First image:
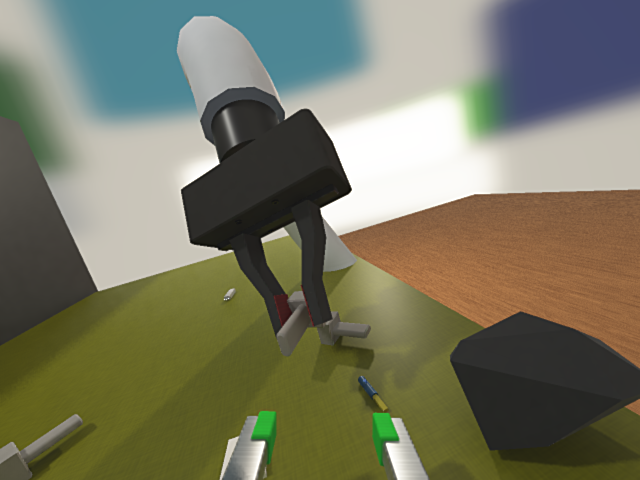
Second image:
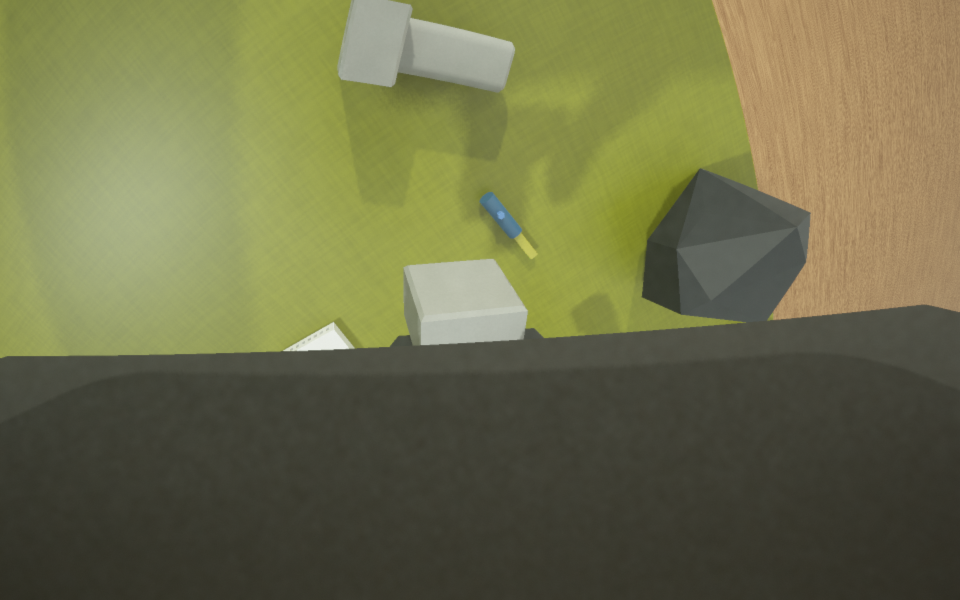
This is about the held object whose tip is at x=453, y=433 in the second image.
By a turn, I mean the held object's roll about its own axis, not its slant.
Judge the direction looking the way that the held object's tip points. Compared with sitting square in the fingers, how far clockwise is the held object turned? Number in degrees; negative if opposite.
-13
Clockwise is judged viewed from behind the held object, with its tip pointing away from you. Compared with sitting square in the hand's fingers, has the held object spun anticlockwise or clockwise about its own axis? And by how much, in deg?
anticlockwise, 13°
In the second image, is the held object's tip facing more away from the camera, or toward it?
away
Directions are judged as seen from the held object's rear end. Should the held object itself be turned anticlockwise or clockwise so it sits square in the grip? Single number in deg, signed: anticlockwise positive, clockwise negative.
-13
